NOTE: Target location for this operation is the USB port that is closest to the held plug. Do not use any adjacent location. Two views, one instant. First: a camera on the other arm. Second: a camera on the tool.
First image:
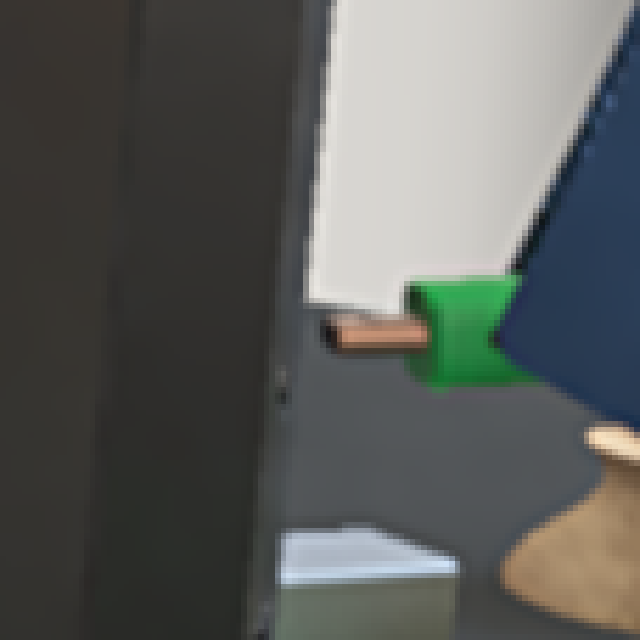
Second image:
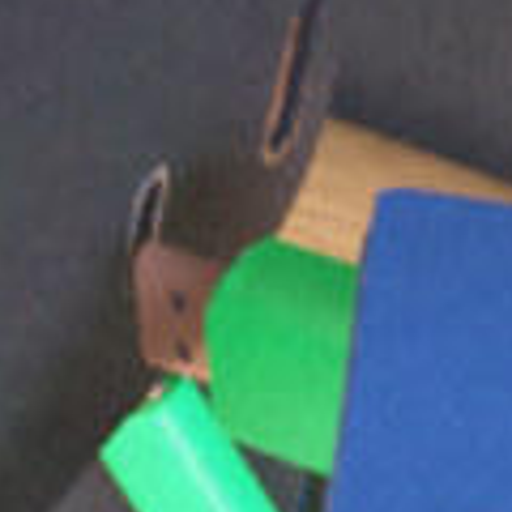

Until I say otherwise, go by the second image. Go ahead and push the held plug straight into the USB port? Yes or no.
No. Tilt the held plug's back end 5.4° down in the image and 14.6° away from the camera, pivoting on its tip. Shift the held plug 3.5 mm up in the image and 3.5 mm away from the camera. Then guide it straight in.
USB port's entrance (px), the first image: (283, 395)
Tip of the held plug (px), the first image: (329, 336)
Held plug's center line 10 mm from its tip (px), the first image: (453, 332)
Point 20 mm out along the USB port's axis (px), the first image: (536, 422)
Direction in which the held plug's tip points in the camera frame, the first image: [-0.96, 0.05, -0.28]
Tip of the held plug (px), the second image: (147, 300)
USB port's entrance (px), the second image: (143, 233)
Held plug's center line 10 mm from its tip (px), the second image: (289, 351)
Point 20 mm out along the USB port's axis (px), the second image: (437, 373)
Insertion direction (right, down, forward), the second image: [-0.89, -0.41, 0.17]
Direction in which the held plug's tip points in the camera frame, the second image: [-0.87, -0.28, 0.40]
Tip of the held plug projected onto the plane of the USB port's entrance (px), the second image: (102, 278)
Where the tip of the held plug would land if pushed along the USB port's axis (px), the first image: (289, 332)
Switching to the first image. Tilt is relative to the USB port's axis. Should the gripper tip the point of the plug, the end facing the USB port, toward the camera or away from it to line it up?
Away from it
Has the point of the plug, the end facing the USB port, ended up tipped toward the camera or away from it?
Toward the camera
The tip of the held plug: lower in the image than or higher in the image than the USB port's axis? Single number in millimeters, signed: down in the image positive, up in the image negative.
-4.9
